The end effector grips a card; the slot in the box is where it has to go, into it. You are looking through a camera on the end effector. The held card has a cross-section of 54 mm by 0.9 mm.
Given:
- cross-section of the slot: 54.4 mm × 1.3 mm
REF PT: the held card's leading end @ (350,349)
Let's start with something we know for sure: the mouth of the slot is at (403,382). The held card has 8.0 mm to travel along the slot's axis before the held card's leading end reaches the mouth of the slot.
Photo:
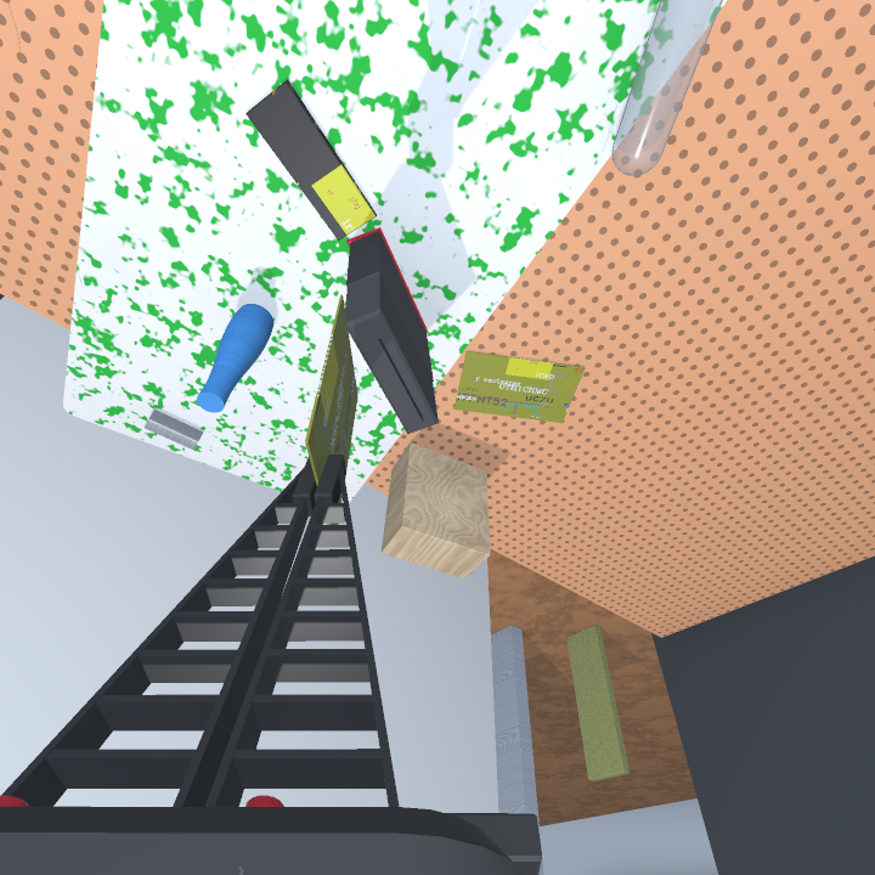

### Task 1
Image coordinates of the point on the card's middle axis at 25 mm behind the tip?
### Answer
(343,383)
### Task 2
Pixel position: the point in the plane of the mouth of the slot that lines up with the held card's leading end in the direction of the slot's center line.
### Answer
(350,339)
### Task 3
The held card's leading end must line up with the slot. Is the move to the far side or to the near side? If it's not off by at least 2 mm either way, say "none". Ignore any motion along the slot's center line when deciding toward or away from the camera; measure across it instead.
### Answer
far side
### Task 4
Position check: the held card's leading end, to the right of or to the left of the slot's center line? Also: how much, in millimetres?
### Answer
25 mm left
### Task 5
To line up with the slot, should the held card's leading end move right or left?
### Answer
right
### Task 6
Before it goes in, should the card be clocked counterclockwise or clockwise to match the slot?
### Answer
counterclockwise
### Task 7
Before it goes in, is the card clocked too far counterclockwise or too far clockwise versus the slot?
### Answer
clockwise
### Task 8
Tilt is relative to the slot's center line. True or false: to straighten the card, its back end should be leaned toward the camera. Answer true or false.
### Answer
true
